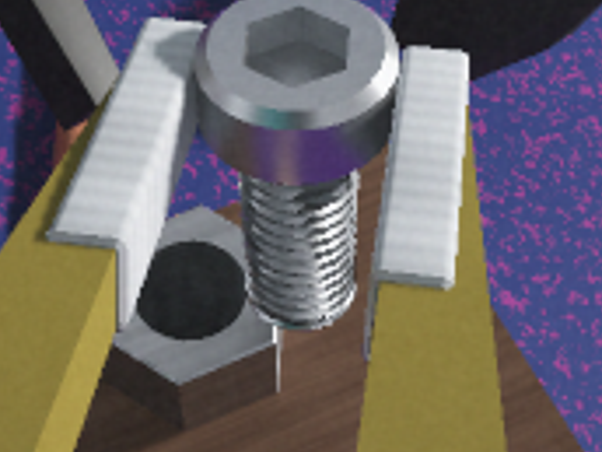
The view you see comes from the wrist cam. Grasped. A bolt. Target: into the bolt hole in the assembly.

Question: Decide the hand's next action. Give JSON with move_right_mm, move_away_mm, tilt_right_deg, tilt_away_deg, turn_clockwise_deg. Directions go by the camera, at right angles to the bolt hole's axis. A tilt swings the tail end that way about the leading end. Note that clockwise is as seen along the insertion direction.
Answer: {"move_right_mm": -12.0, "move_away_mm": 4.3, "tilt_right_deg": 0, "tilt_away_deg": -8, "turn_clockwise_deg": 0}
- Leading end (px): (300, 289)
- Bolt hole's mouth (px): (190, 289)
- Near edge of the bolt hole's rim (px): (191, 340)
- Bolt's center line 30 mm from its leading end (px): (296, 91)
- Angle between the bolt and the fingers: 75°
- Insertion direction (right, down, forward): [0.00, 0.55, 0.84]
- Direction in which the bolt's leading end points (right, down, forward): [0.01, 0.66, 0.75]
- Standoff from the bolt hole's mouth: 0.006 m
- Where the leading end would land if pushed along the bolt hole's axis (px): (299, 317)
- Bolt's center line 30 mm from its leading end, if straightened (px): (301, 124)
